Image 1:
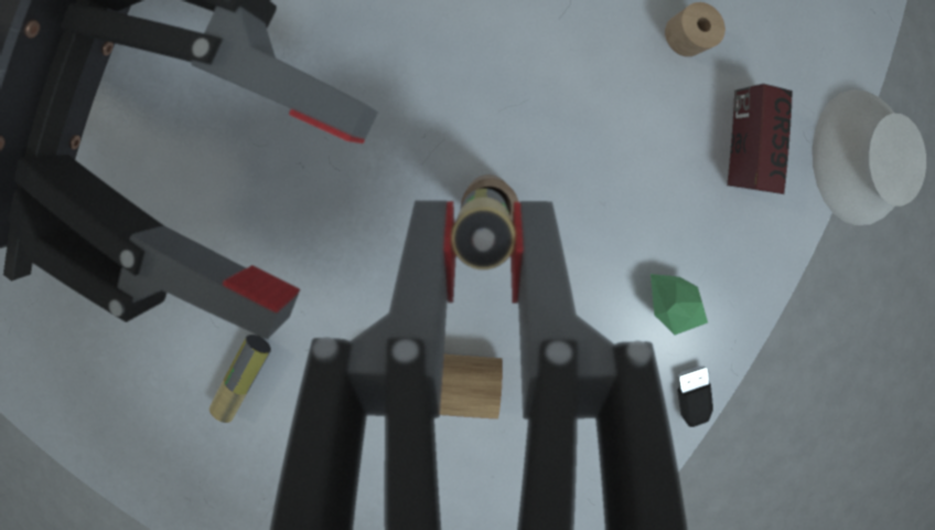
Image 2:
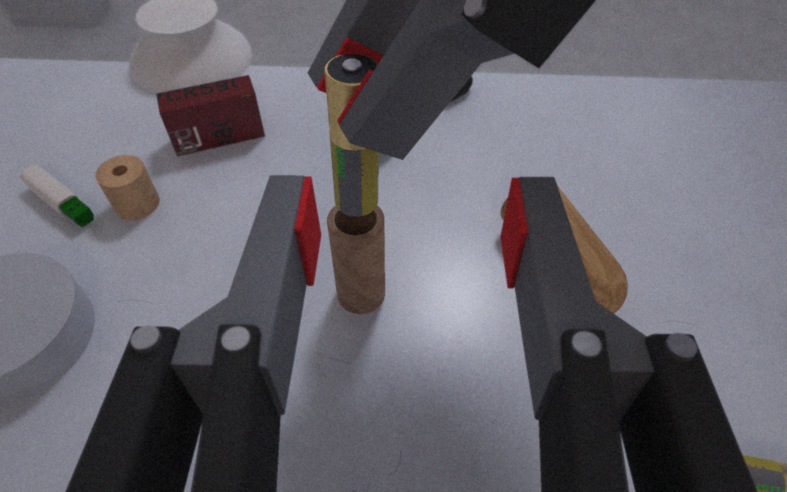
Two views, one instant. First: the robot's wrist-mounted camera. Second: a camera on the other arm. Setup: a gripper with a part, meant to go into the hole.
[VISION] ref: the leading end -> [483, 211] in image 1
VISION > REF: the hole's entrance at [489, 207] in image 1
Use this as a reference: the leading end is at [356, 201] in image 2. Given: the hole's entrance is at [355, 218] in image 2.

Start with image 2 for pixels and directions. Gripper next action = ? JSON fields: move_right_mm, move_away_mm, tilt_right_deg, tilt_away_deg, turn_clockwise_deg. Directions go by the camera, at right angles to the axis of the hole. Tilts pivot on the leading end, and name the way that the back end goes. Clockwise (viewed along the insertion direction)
{"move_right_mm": -0.7, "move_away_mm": 1.9, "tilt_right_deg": -1, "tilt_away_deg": 0, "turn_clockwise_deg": 0}
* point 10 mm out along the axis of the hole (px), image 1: [490, 210]
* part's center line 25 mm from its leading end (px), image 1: [483, 222]
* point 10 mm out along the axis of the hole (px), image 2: [354, 199]
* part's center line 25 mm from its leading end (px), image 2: [354, 142]
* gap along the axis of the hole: 11 mm
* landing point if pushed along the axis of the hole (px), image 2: [358, 222]
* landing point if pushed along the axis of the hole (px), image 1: [483, 207]
